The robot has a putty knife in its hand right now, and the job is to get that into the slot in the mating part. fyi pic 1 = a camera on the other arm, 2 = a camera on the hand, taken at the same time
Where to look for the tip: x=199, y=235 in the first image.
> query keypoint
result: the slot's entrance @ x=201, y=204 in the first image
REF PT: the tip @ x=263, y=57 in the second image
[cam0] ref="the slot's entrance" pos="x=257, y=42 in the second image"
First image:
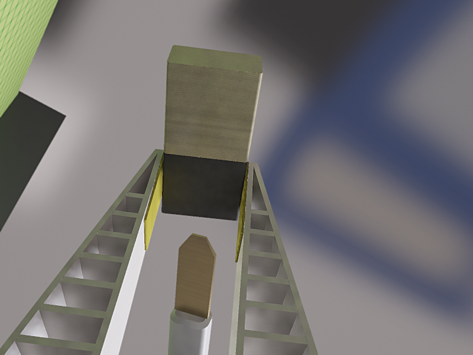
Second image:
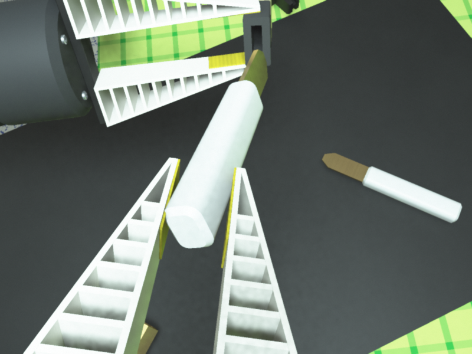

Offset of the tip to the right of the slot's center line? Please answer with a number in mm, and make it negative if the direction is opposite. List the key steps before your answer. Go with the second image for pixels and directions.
Tip at x=263, y=57, slot at x=257, y=42
Gap along the axis ≈ 20.1 mm
Pushed straight in, it lands at x=264, y=41
Its miss has a component of 7.7 px to the right
Scale that way ≈ 1.8 px/mm
Offset = 7.7 / 1.8 = 4.3 mm
Answer: +4.3
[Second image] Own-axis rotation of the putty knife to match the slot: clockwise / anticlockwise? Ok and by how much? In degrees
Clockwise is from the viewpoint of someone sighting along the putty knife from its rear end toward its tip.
Clockwise, 16 degrees
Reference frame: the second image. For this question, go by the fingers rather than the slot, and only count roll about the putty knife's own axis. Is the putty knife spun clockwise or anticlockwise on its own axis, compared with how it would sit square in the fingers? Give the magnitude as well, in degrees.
Anticlockwise, 27 degrees
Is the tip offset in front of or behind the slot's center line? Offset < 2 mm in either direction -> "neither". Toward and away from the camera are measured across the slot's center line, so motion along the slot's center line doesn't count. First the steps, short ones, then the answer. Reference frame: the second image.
The second image: tip at x=263, y=57, slot at x=257, y=42
The first image: tip at x=199, y=235, slot at x=201, y=204
Let g be the gap along the axis, d the offset away from the second image's camera, and s the offset to the right in the second image
s ≈ 4.3 mm
In the second image it looks 7.2 mm out along the axis: 0.4 g + 0.92 d - 0.02 s = 7.2
In the first image it looks 12.8 mm out along the axis: 0.77 g + 0.06 d - 0.63 s = 12.8
Solving: g = 20.2 mm, d = -0.9 mm
Answer: neither
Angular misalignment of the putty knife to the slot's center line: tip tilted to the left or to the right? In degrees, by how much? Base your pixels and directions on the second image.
Right, 10 degrees
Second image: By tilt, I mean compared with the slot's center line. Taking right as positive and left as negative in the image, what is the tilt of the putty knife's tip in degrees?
10°
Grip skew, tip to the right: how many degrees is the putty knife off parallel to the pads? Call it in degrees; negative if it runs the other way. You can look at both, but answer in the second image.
+10
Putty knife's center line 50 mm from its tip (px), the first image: x=190, y=326
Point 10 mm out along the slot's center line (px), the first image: x=199, y=224
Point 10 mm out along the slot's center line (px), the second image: x=256, y=50
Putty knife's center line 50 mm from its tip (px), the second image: x=242, y=106
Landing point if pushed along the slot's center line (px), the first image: x=203, y=197
